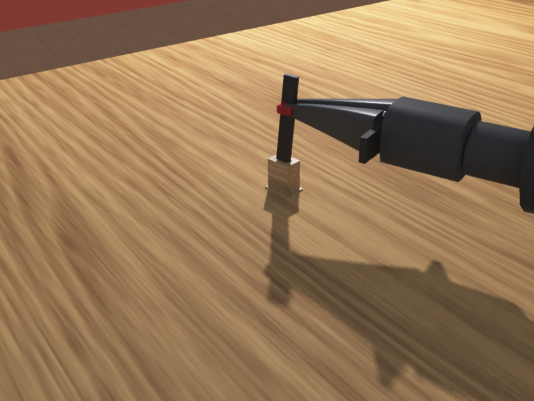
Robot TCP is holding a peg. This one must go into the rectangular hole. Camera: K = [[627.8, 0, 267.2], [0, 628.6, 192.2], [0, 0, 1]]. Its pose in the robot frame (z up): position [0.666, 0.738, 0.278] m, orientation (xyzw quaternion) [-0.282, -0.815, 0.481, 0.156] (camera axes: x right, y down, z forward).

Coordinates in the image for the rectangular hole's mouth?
[283, 159]
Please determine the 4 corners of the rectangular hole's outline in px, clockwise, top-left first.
[275, 158], [280, 155], [292, 160], [287, 163]
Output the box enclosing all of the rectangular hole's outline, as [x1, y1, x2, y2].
[275, 155, 292, 163]
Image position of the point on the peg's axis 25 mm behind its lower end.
[285, 133]
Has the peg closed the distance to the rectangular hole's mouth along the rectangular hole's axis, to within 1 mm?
yes
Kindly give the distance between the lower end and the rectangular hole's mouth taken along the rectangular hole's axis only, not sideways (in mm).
1
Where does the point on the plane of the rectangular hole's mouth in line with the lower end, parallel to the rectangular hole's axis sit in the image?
[283, 160]
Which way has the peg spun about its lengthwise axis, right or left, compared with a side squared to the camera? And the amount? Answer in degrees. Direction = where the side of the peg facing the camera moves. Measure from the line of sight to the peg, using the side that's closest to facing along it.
Unclear from this view: somewhere between 57° left and 25° left. I'd look again from closer, or from another side.
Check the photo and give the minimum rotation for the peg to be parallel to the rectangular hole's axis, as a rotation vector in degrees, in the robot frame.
[2, 6, 0]
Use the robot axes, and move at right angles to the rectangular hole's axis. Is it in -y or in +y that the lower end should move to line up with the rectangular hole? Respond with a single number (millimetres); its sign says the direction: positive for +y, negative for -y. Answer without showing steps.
-2
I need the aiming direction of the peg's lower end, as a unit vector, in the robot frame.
[0.10, -0.03, -0.99]
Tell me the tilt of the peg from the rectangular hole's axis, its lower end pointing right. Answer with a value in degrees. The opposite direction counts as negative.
-5
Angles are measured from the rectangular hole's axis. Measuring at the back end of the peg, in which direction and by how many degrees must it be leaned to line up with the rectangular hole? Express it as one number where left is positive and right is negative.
+5°
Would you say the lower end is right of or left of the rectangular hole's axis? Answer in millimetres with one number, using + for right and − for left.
0
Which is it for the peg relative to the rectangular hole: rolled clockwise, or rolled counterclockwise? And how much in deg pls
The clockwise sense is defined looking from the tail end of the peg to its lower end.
Can't tell exactly from this view: somewhere between 1° clockwise and 31° counterclockwise. I'd look again from closer, or from another side.
